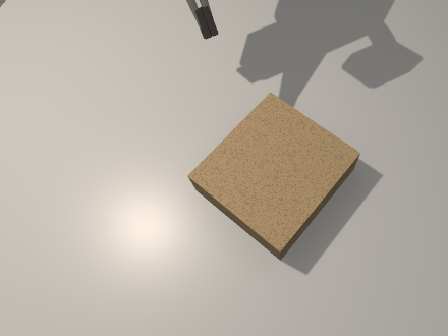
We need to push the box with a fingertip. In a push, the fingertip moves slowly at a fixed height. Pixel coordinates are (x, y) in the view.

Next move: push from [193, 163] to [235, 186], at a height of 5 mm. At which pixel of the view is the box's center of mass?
[275, 172]

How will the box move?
It slides, and turns counterclockwise by about 10° (seen from above).
